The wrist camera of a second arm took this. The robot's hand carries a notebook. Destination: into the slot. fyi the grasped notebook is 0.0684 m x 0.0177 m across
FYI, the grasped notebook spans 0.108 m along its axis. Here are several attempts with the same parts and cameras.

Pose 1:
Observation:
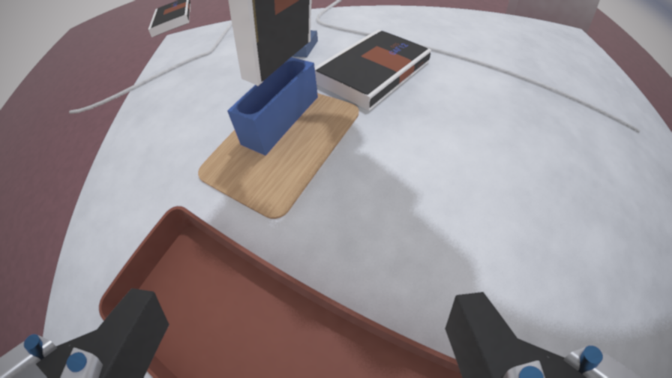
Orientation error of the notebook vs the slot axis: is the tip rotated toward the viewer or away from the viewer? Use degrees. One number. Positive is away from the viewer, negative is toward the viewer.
6
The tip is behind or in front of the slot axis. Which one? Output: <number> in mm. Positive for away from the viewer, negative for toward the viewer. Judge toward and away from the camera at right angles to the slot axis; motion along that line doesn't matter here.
11.9
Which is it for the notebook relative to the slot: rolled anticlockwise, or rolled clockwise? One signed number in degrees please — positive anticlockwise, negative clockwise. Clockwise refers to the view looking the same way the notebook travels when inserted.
0
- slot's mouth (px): (272, 83)
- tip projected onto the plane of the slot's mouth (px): (281, 73)

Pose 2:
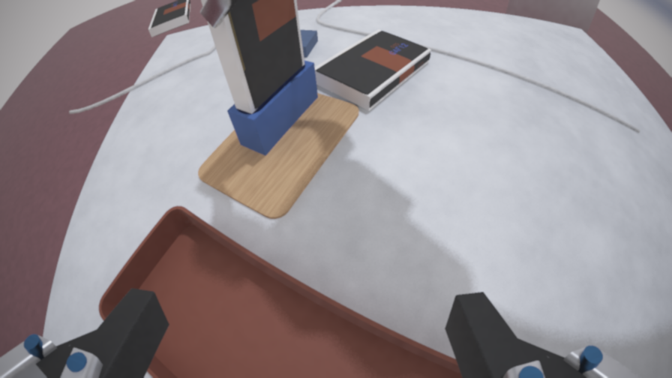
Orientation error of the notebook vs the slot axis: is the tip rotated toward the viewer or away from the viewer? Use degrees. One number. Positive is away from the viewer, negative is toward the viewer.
0
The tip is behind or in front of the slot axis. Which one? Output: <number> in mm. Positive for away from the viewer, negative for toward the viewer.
0.0
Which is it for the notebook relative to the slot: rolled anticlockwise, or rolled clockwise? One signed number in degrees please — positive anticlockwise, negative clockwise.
0
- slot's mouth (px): (272, 83)
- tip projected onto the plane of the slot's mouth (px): (272, 83)

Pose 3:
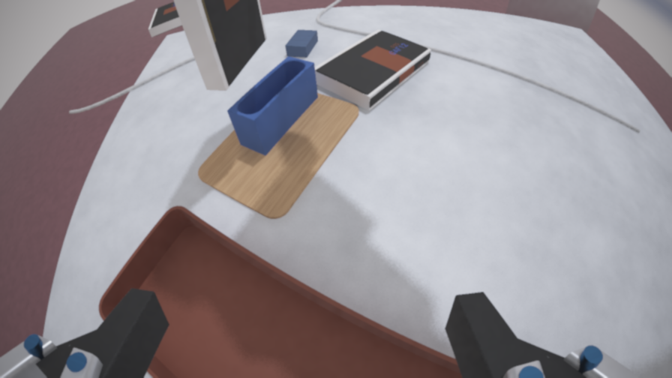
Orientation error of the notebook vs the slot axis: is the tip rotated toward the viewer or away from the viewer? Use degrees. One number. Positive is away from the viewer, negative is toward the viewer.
0
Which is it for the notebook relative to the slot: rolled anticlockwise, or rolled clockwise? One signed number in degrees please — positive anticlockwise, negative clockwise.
16
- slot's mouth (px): (272, 83)
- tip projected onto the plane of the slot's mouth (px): (247, 89)

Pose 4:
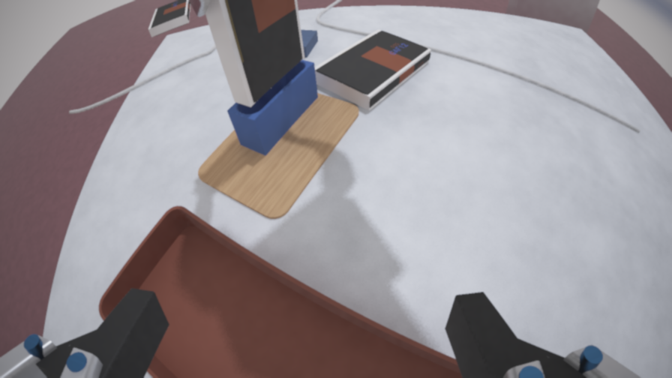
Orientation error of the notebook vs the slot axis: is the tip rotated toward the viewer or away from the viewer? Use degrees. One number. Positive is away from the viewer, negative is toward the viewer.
0
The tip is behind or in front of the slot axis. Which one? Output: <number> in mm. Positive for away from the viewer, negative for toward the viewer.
-0.5
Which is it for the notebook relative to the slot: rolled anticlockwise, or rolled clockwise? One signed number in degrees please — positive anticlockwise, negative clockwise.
0
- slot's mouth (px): (272, 83)
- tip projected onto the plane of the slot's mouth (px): (273, 84)

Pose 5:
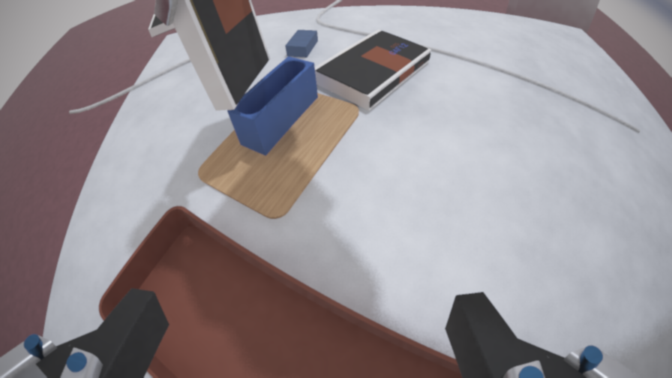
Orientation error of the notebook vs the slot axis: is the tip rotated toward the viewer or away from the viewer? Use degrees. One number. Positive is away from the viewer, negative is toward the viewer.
-7
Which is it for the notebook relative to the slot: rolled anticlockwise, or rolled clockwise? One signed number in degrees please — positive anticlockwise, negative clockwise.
17
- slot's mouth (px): (272, 83)
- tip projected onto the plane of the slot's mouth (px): (247, 89)

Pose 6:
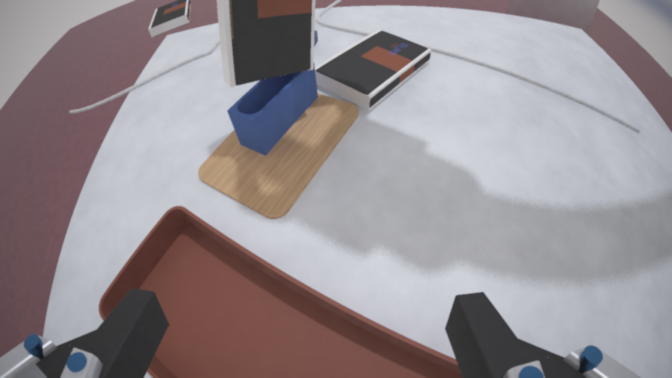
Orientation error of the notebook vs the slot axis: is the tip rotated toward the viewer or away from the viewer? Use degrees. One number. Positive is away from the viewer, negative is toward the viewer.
-13
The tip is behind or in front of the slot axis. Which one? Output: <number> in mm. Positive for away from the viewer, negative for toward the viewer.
0.4
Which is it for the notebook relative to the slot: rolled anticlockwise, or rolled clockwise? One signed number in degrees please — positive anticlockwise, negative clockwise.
-25
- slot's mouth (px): (272, 83)
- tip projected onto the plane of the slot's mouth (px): (272, 83)
